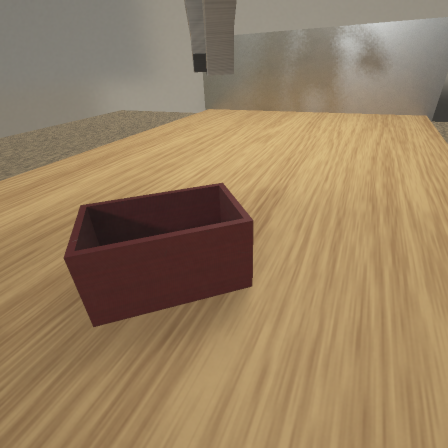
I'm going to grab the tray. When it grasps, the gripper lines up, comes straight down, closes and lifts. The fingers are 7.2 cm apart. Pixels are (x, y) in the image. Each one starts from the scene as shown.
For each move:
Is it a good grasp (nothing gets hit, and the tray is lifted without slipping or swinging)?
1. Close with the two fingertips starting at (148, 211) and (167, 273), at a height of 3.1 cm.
Yes.
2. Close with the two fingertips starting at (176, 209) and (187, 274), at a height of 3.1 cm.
Yes.
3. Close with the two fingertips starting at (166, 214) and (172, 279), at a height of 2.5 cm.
Yes.
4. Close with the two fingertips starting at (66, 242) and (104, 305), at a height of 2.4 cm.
No.
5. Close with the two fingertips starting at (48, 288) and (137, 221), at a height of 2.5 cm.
No.
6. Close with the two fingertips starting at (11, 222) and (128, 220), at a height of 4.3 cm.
Yes.
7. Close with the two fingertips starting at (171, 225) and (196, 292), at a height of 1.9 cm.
Yes.
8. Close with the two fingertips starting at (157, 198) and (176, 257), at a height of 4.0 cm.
Yes.
